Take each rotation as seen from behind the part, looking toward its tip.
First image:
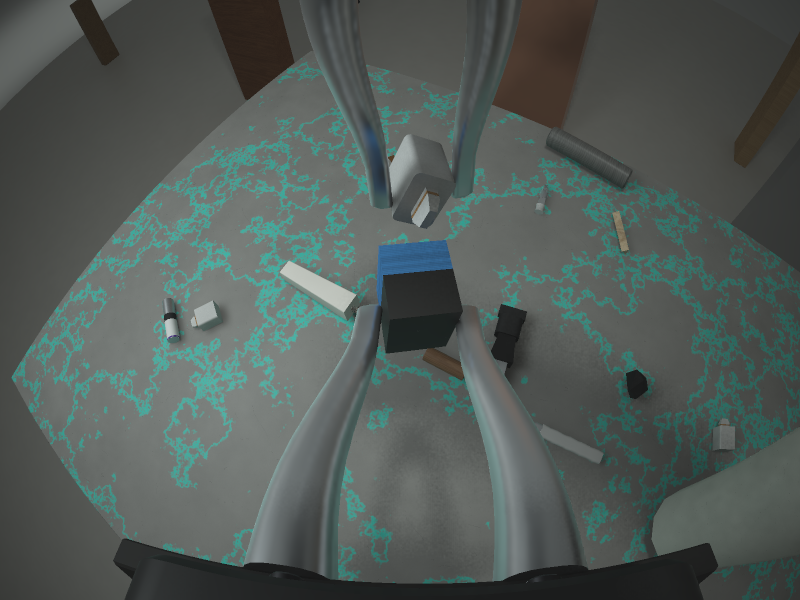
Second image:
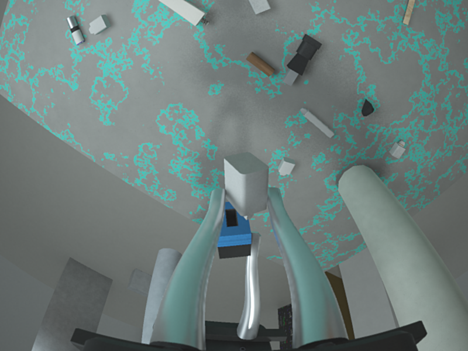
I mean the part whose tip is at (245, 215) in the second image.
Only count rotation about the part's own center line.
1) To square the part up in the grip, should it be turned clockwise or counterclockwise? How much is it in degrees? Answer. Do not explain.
27 degrees clockwise
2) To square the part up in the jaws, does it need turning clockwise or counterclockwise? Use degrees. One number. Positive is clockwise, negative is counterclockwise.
+27
